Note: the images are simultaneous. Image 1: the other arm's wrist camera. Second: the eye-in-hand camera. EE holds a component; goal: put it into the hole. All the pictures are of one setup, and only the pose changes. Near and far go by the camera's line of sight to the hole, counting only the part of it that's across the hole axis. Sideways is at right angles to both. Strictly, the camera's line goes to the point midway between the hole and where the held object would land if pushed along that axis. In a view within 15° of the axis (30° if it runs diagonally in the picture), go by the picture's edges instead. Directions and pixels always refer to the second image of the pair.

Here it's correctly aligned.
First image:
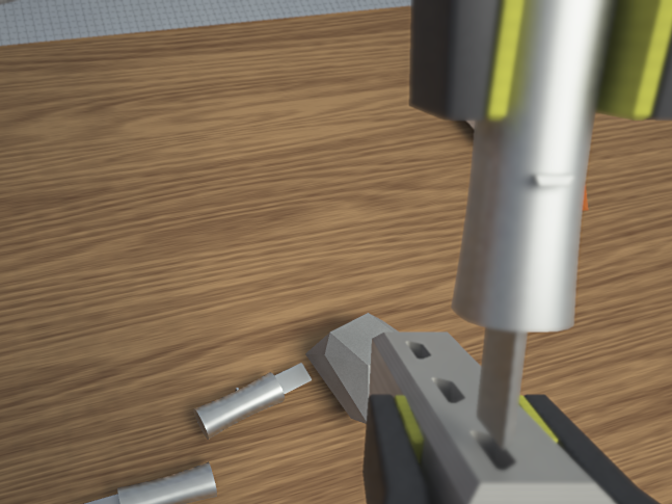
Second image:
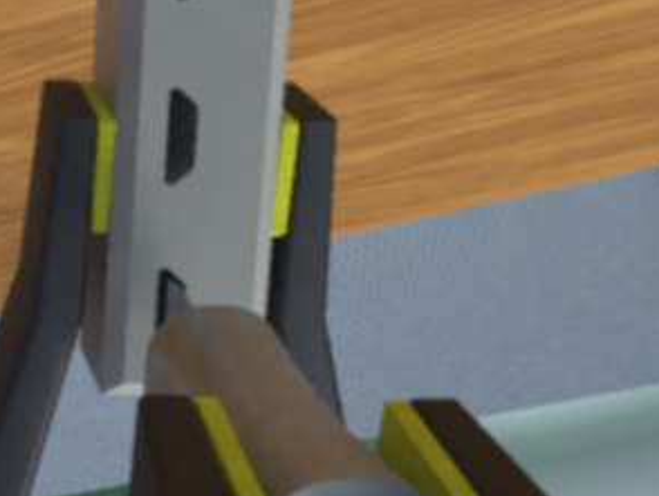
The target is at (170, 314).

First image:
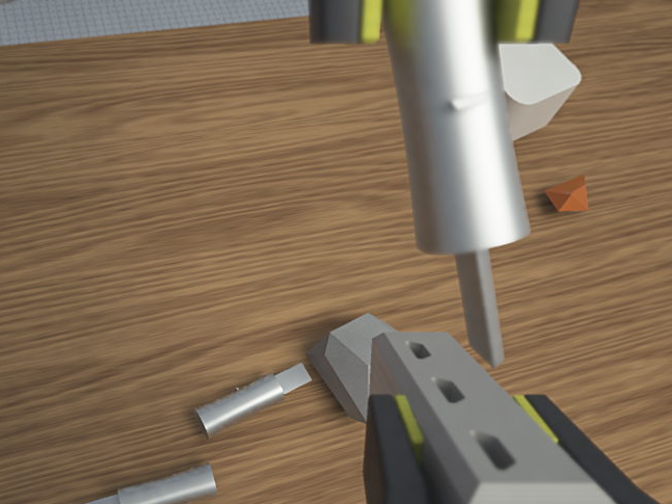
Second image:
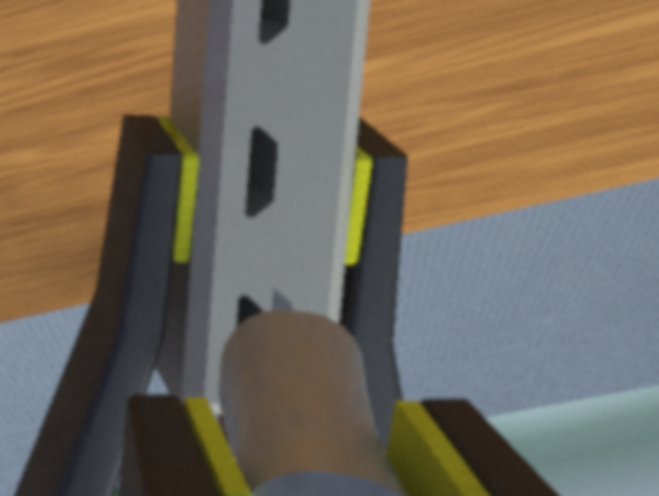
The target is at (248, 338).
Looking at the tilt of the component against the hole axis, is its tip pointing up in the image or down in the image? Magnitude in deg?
1° down
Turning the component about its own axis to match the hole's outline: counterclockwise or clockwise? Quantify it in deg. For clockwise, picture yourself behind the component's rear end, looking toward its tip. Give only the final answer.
0°
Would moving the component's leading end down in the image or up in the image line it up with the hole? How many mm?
5.2 mm down
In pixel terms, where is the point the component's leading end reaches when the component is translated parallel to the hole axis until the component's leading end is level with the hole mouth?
(250, 298)
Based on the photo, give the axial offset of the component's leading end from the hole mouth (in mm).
12.0

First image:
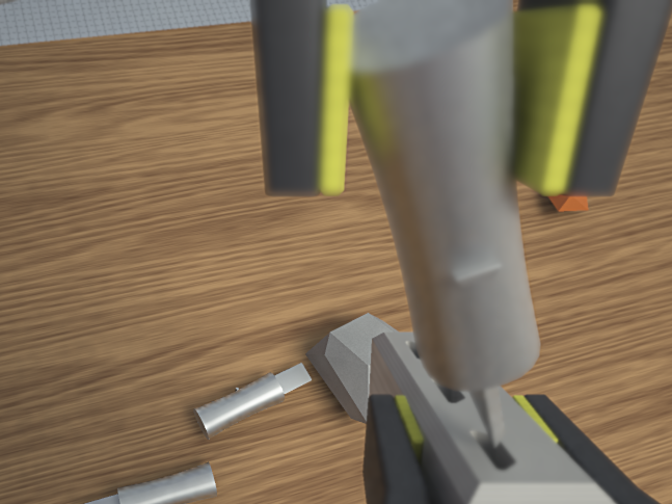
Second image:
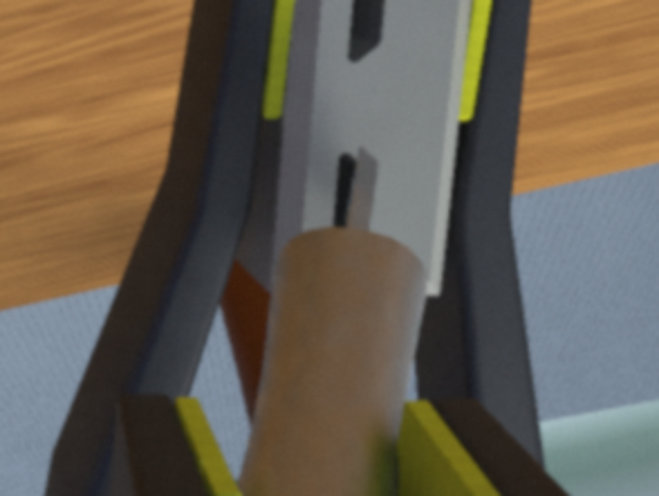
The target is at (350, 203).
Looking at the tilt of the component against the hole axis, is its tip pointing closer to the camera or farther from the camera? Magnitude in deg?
6° farther
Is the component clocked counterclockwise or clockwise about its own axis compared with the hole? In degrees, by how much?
0°
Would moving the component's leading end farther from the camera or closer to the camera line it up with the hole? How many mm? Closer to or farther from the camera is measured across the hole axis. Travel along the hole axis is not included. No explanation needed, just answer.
1.5 mm farther
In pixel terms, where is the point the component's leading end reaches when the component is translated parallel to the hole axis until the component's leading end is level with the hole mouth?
(352, 177)
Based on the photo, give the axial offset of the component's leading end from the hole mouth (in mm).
3.4

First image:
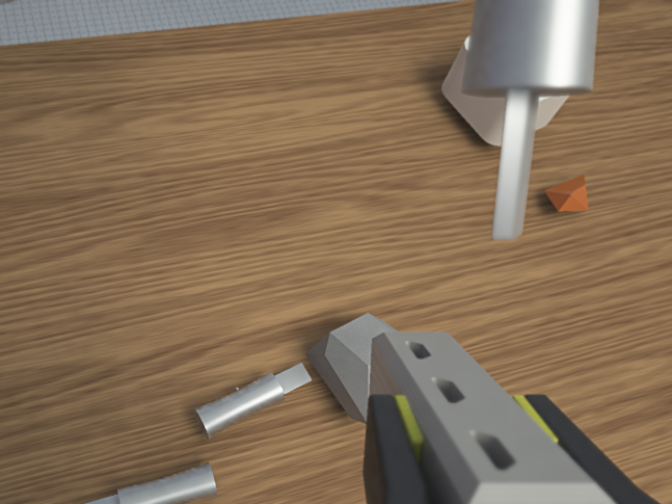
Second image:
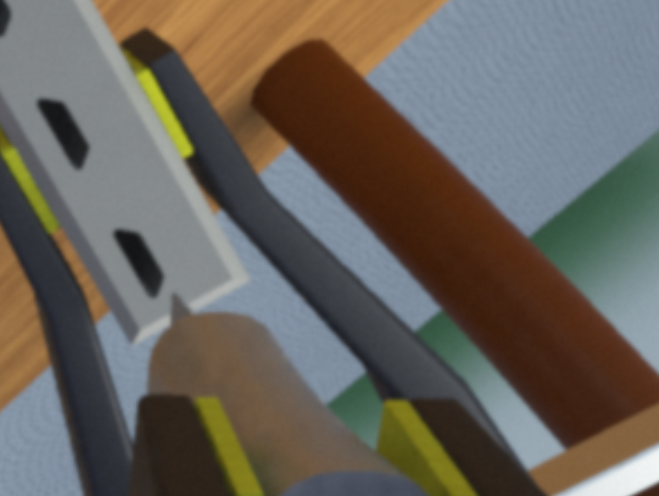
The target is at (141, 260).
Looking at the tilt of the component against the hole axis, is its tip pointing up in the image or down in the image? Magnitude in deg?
0°
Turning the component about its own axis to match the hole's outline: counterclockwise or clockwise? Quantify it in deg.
32° counterclockwise
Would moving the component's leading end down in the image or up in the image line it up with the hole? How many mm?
0.9 mm up
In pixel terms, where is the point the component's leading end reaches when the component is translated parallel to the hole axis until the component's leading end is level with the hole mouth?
(133, 266)
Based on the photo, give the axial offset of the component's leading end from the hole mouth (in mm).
29.7

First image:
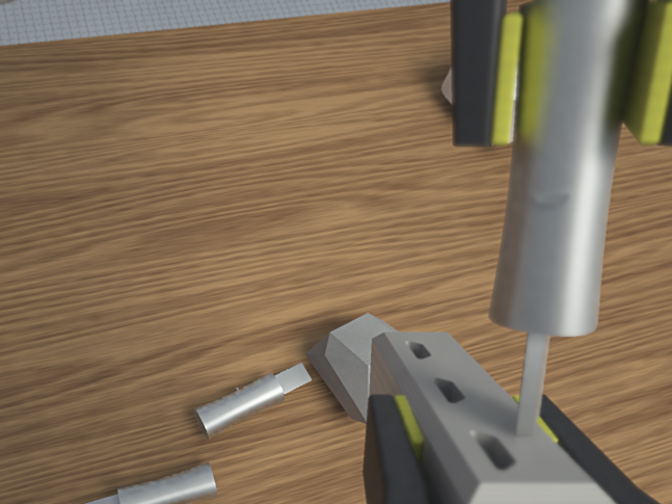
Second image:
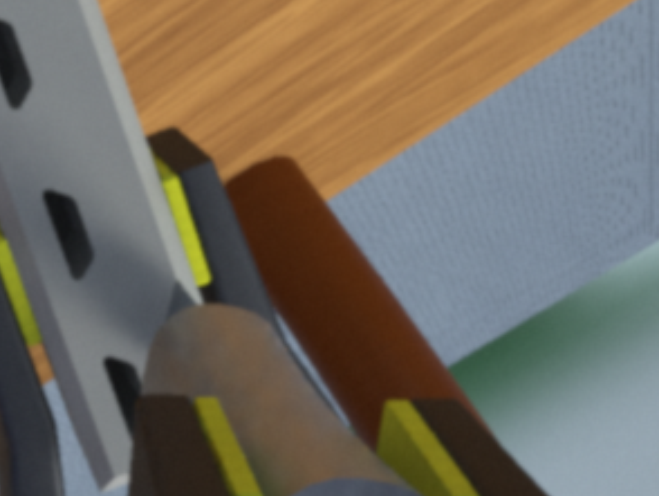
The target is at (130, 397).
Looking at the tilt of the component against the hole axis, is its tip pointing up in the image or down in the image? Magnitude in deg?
3° up
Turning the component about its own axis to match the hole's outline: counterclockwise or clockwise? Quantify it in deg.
31° counterclockwise
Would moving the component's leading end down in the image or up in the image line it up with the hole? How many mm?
9.3 mm down
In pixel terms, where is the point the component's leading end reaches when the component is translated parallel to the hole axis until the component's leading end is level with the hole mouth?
(174, 320)
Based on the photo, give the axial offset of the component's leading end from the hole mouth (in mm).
0.4

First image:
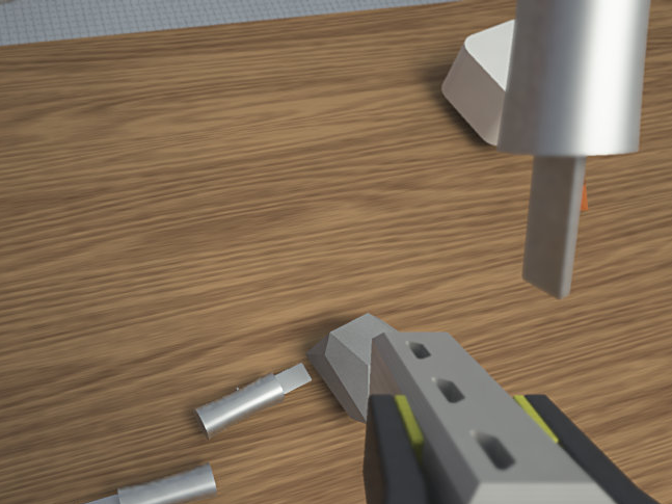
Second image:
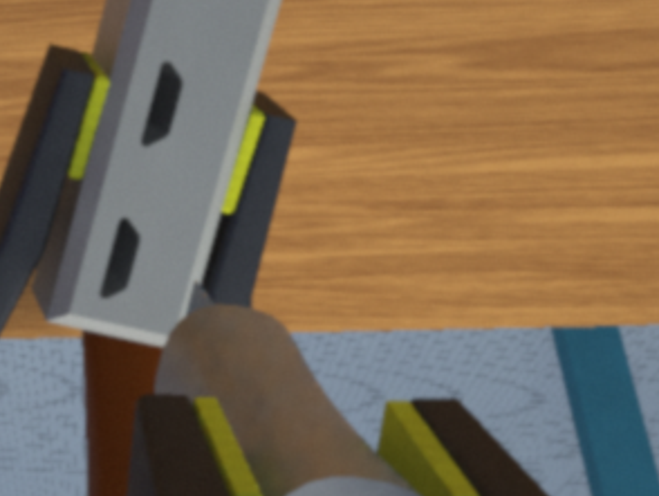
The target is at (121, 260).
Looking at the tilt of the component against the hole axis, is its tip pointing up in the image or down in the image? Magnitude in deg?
2° up
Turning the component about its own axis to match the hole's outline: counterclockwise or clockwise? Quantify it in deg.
2° clockwise
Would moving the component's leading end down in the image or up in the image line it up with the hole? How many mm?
1.6 mm up
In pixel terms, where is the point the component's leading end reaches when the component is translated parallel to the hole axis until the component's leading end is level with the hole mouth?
(150, 272)
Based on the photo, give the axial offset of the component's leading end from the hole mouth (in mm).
23.1
